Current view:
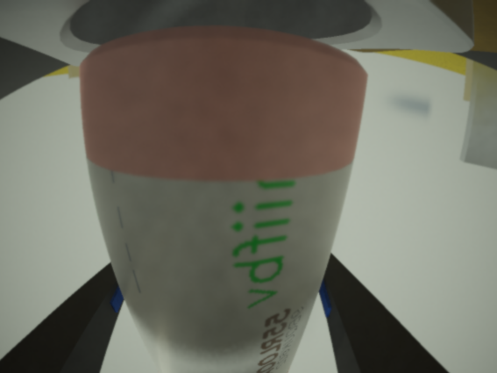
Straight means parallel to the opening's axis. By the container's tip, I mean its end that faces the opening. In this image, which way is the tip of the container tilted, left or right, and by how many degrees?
Right, 4.4 degrees
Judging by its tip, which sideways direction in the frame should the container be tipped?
Left
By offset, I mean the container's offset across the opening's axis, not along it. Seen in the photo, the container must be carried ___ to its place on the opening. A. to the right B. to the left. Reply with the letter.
B
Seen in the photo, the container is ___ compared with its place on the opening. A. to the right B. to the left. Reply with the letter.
A
